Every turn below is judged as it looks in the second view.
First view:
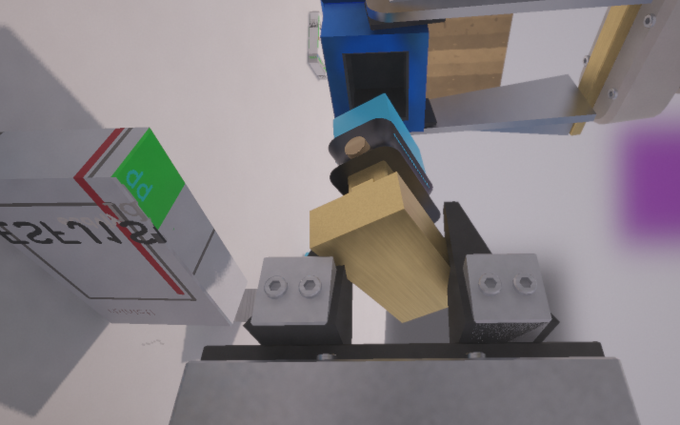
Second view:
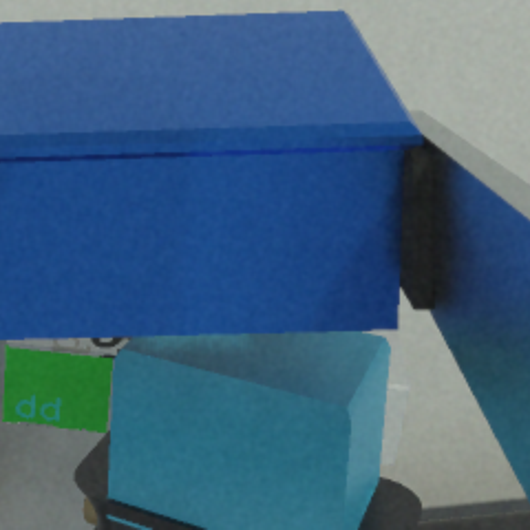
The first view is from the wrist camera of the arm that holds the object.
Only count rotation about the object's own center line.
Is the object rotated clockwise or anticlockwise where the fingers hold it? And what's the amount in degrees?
Clockwise, 25 deg
